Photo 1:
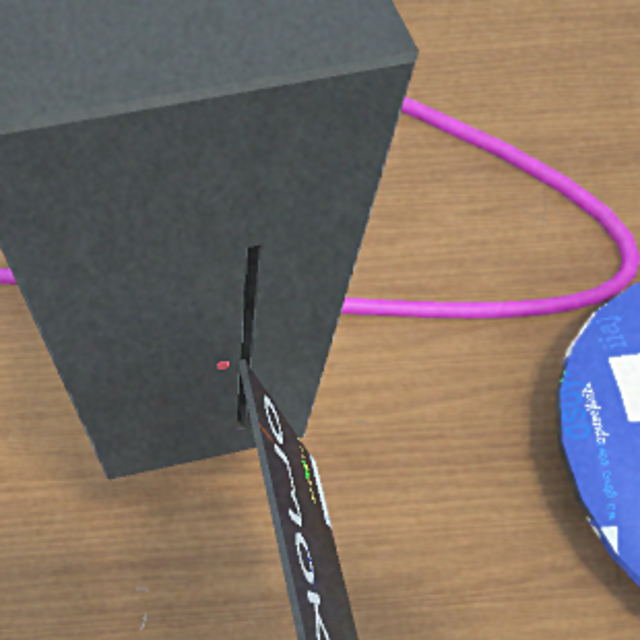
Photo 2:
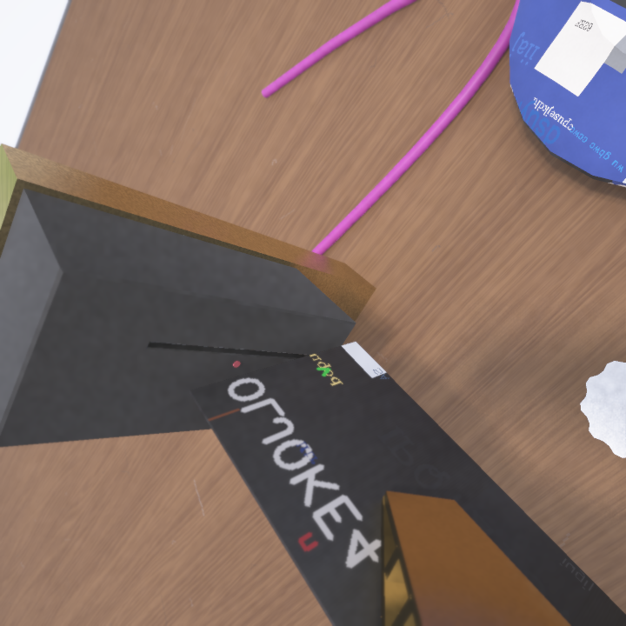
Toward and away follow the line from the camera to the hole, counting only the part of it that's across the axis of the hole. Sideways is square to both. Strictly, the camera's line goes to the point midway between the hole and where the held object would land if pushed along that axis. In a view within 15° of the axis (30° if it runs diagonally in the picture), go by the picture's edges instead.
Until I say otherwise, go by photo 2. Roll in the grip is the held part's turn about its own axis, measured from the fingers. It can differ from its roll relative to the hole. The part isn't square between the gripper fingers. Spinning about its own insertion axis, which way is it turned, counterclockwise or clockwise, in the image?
clockwise

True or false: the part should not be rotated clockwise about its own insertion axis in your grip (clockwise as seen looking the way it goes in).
True

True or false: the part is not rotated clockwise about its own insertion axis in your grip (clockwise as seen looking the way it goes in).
False

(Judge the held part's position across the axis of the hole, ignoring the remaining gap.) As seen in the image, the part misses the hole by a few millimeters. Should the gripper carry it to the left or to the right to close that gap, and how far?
To the left, 6.8 mm

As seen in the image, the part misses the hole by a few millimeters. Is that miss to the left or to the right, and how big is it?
To the right, 6.8 mm

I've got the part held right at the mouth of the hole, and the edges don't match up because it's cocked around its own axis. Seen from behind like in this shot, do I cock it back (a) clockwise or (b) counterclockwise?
a

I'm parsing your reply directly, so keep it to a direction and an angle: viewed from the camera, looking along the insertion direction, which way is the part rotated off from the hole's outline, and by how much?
counterclockwise 18°

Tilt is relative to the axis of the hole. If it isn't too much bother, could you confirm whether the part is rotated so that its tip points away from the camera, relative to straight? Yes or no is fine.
No

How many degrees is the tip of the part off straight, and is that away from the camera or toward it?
4°, toward the camera
